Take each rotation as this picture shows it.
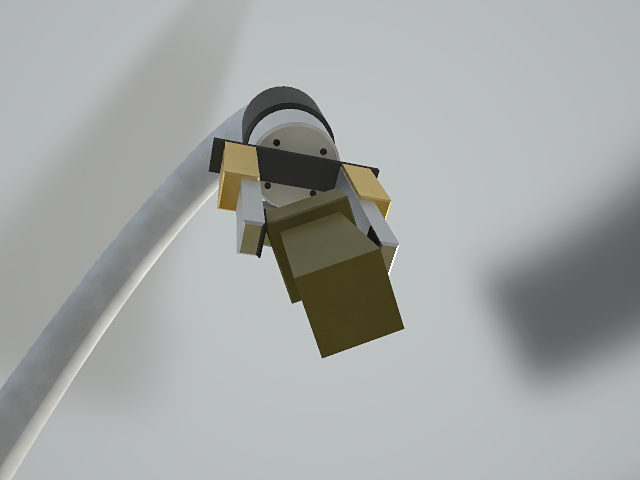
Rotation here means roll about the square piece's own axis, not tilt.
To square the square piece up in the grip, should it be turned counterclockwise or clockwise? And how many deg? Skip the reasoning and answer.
29.0° clockwise
